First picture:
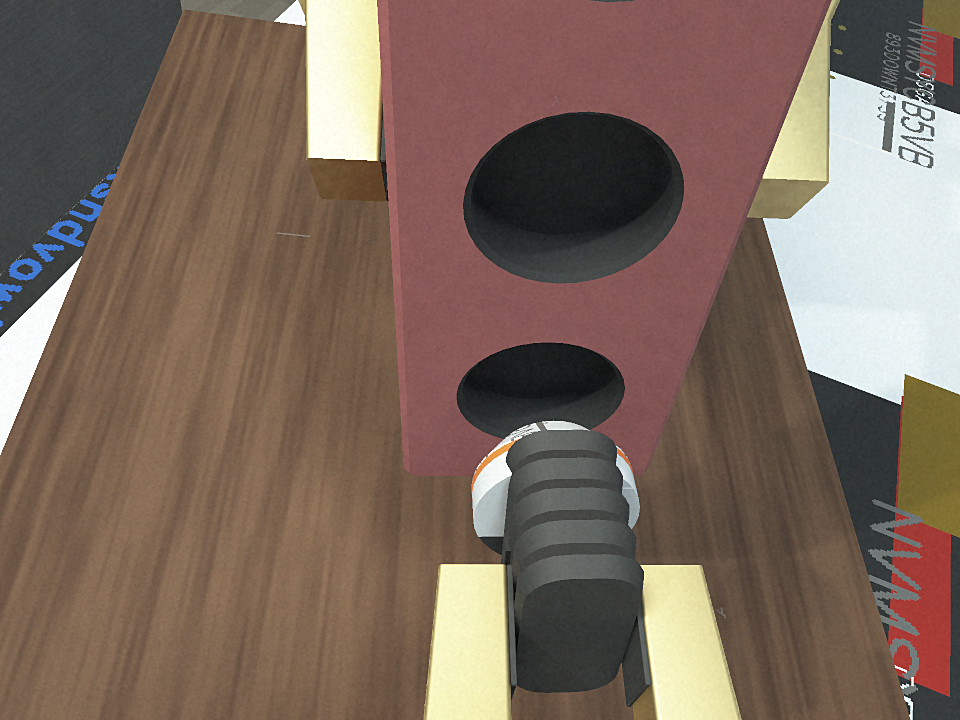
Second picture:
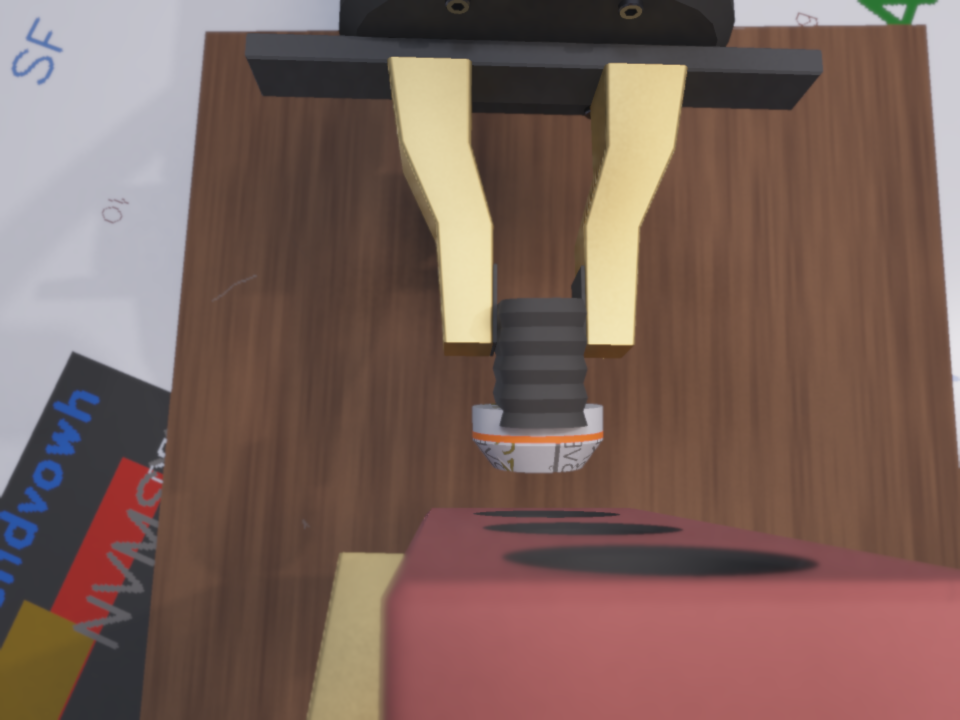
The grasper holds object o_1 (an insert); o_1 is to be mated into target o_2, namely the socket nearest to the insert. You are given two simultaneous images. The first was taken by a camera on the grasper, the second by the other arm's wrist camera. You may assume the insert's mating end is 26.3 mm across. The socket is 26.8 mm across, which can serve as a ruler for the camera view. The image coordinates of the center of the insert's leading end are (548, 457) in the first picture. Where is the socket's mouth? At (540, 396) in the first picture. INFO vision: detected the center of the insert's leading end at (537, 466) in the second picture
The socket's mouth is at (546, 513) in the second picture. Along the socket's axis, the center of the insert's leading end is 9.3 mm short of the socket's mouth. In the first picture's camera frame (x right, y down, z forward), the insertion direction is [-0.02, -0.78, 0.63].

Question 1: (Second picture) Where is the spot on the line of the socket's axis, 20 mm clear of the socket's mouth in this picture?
(545, 412)
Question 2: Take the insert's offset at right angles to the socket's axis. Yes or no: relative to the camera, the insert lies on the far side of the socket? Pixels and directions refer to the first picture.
Yes
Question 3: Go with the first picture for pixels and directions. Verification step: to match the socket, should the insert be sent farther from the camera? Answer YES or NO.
NO
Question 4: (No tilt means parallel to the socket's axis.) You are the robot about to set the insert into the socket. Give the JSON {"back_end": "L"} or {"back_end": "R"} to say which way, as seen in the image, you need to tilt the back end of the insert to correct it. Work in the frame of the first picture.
{"back_end": "L"}
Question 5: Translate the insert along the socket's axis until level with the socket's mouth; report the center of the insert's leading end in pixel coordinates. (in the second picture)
(537, 512)
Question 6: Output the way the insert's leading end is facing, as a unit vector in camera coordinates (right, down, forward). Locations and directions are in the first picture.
[-0.04, -0.68, 0.73]
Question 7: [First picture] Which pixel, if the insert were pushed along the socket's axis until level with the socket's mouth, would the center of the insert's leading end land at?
(544, 412)
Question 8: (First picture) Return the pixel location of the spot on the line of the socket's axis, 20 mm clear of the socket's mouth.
(549, 499)
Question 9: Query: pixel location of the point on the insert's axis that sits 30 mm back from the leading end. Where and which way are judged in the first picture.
(570, 620)
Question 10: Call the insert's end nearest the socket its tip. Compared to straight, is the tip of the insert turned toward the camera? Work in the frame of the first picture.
No
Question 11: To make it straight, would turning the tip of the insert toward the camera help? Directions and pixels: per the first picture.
Yes
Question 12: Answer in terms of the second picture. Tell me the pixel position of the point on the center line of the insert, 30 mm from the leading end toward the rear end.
(536, 318)
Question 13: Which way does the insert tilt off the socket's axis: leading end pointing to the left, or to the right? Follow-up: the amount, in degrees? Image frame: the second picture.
0 degrees
